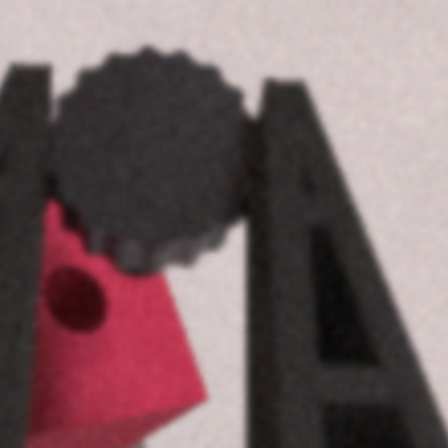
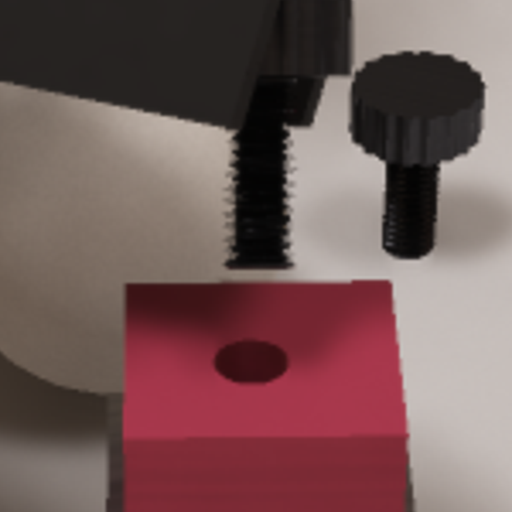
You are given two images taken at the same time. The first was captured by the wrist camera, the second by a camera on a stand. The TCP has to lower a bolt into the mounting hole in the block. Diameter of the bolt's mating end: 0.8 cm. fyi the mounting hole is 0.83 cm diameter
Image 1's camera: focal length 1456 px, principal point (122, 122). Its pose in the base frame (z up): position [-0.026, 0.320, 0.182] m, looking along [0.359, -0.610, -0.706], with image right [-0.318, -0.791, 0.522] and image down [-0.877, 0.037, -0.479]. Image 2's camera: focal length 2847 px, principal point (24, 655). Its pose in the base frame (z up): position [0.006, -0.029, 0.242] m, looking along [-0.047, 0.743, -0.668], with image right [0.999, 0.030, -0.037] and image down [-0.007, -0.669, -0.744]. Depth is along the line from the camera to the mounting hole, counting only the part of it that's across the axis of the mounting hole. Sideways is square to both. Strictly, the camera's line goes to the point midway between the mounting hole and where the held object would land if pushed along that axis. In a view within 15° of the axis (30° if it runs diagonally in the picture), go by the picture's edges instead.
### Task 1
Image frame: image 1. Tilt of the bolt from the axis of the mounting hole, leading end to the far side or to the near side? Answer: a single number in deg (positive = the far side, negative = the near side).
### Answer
29

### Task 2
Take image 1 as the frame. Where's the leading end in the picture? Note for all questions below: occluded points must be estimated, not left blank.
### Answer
(139, 244)

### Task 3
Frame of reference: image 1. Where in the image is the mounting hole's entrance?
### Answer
(76, 299)

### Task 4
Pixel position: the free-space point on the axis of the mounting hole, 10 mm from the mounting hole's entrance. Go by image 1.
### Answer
(123, 262)

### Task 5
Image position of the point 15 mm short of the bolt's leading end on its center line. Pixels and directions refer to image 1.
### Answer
(146, 194)

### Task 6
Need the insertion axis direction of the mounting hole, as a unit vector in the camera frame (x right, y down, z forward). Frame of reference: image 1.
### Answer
[-0.52, 0.48, 0.71]

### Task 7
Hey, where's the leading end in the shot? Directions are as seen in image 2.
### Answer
(259, 267)

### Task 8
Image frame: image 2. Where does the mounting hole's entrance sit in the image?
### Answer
(251, 362)

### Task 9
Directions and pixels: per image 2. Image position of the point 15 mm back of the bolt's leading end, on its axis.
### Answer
(260, 125)

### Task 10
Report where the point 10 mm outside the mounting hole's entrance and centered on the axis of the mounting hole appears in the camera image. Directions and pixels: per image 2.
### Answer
(252, 286)

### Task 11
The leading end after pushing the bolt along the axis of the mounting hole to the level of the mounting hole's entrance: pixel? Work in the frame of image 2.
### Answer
(257, 365)

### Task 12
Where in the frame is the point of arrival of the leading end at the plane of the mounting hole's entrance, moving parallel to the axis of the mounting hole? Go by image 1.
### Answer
(78, 292)
